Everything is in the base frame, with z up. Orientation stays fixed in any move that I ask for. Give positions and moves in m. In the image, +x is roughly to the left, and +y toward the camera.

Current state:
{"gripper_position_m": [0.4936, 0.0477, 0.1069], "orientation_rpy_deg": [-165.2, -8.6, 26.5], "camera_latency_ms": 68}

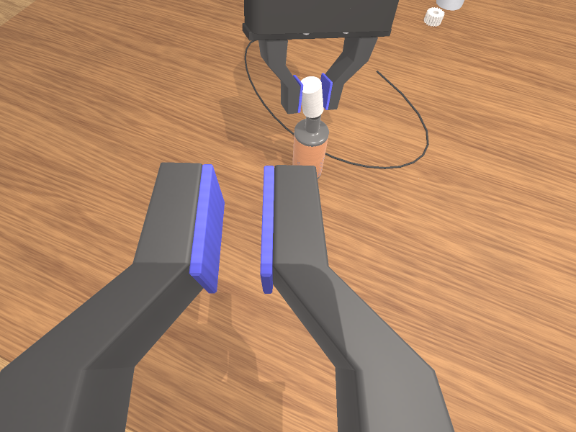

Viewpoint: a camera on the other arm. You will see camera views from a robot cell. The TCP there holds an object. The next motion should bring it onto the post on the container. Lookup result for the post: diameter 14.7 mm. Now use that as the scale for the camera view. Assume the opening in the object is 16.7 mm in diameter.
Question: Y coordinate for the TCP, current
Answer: 0.0477 m
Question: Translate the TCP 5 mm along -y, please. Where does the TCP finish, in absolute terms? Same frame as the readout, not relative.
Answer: [0.4936, 0.0427, 0.1069]
